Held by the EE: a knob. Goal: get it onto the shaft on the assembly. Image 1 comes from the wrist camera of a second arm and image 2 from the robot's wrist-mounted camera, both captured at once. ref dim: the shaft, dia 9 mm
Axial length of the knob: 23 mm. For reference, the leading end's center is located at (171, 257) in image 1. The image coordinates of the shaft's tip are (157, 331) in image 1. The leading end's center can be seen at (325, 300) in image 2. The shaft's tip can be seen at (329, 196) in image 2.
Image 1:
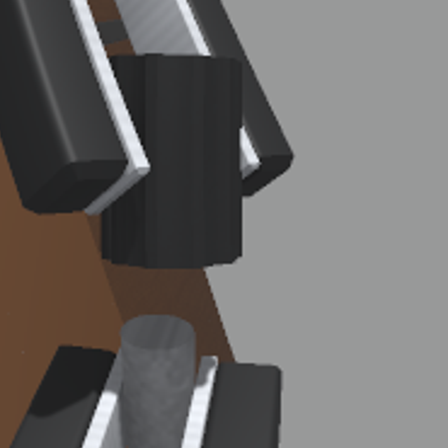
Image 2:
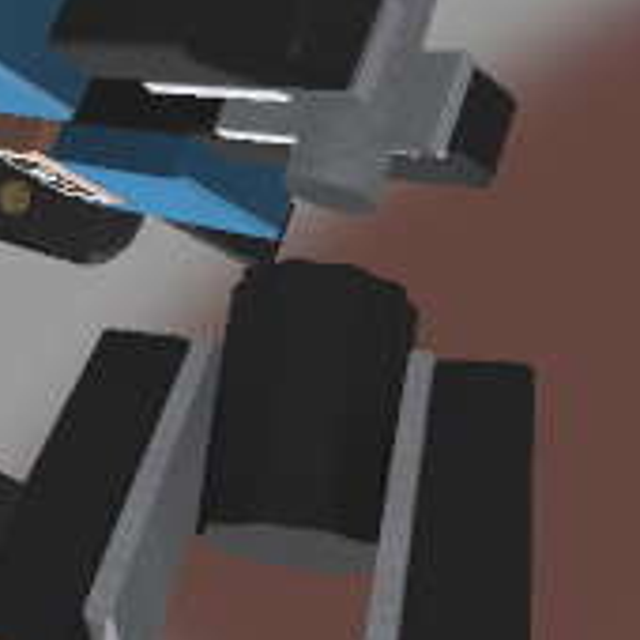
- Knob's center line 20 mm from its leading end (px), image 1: (171, 86)
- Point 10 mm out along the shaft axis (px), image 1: (155, 256)
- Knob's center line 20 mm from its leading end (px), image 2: (300, 515)
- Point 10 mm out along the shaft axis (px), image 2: (300, 299)
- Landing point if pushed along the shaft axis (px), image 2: (352, 203)
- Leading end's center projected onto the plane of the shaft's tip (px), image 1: (172, 327)

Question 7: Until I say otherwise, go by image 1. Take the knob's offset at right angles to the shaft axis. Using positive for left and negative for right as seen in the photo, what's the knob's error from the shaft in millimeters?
-2 mm

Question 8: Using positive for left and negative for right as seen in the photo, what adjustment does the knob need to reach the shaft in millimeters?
+2 mm

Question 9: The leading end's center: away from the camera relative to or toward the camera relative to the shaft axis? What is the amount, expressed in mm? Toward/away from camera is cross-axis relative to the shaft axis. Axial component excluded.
Away, 1 mm

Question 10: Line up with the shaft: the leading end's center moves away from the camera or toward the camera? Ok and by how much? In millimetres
Toward, 1 mm

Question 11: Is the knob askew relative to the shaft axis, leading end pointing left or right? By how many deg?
Right, 0.8 deg

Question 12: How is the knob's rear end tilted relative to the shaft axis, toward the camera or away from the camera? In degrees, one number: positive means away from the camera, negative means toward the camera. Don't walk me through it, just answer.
14.9

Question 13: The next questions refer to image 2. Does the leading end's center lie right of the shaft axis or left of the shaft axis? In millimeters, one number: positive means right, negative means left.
2

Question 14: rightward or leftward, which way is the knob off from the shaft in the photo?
rightward

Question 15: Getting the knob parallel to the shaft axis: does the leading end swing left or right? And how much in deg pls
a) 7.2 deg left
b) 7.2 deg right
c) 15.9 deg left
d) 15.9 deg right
b

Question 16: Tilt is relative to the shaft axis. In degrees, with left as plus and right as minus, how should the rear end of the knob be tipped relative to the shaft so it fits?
+7.2°

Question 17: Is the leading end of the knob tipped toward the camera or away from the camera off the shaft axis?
Away

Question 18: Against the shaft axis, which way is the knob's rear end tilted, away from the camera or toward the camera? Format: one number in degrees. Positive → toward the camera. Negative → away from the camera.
13.1
